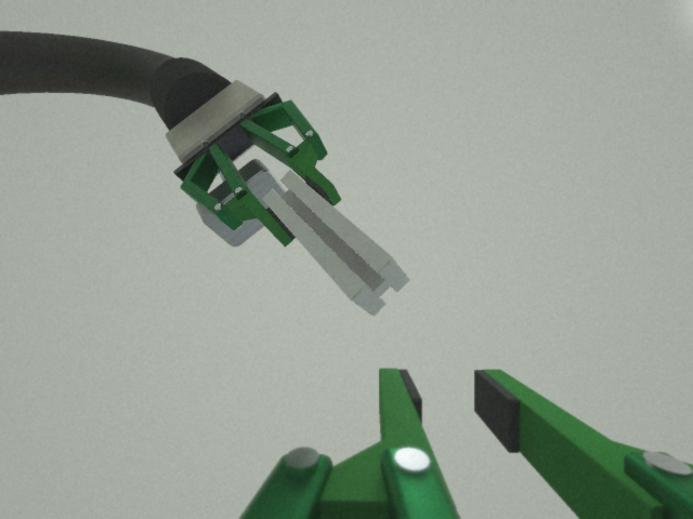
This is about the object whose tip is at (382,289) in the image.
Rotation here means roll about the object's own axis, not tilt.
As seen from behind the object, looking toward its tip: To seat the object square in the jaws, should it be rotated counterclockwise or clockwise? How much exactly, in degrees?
counterclockwise, 8°
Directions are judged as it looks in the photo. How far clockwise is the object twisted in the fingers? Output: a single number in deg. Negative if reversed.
-8
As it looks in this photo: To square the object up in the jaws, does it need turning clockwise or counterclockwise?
clockwise
